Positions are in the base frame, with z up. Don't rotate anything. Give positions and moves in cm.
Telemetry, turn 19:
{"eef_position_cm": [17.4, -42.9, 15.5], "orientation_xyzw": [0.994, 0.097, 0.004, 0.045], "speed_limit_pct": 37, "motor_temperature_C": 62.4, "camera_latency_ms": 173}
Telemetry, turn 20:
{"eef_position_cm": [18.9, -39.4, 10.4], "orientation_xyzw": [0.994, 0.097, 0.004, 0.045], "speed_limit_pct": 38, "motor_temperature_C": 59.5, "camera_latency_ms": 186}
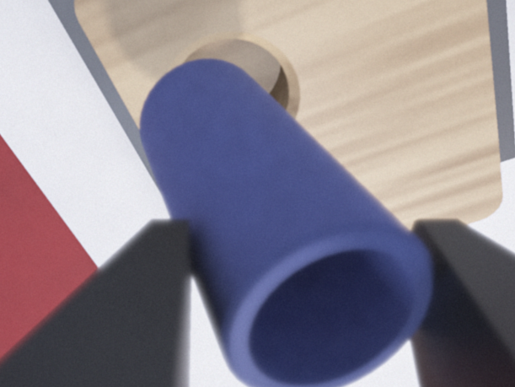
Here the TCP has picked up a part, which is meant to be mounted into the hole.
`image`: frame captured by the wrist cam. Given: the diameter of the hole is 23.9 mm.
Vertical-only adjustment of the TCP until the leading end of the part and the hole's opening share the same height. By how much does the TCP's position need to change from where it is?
[0.0, 0.0, -1.3]

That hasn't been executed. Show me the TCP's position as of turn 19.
[17.4, -42.9, 15.5]
